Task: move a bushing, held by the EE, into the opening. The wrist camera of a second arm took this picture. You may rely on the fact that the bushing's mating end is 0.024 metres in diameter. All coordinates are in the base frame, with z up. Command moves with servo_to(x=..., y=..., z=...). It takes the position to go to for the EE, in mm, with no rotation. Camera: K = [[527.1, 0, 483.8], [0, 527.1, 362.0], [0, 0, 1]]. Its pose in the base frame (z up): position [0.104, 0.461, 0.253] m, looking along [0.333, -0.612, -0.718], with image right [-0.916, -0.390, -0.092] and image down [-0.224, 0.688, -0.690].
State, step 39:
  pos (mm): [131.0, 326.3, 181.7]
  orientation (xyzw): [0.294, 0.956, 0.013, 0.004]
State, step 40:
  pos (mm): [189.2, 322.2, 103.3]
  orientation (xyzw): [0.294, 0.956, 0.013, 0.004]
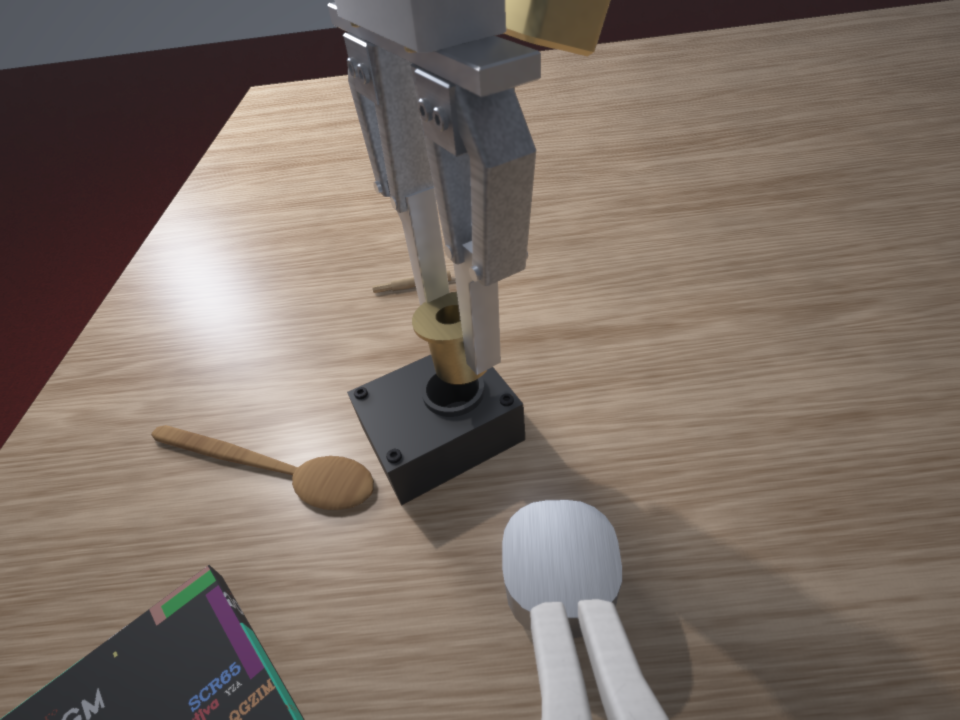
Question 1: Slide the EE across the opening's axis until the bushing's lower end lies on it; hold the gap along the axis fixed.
servo_to(x=196.3, y=322.6, z=103.3)
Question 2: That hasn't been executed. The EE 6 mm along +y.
servo_to(x=189.2, y=328.2, z=103.3)
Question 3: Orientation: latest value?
[0.294, 0.956, 0.013, 0.004]
